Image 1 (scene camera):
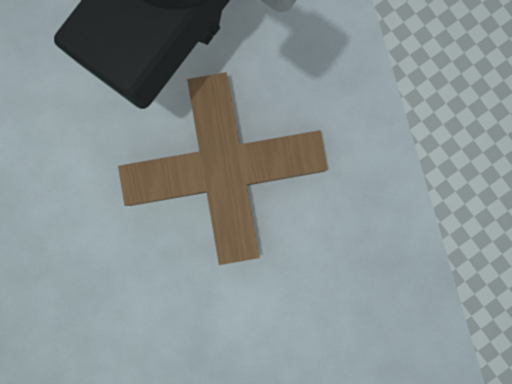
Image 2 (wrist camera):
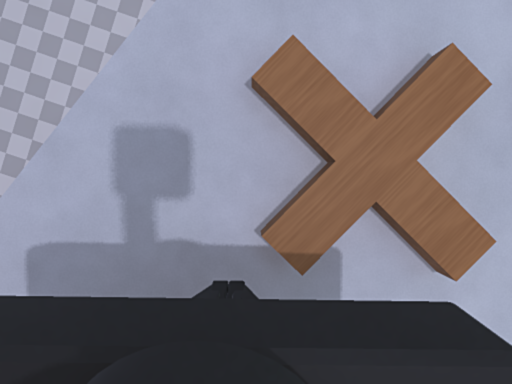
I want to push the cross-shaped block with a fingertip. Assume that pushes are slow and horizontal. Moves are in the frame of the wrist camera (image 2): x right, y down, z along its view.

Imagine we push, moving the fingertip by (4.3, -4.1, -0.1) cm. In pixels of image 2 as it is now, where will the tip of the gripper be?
(315, 209)

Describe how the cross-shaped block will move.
It slides along with almost no turn.

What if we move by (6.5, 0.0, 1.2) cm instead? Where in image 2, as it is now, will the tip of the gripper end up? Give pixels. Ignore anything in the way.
(350, 284)

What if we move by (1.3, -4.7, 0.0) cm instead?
(254, 197)
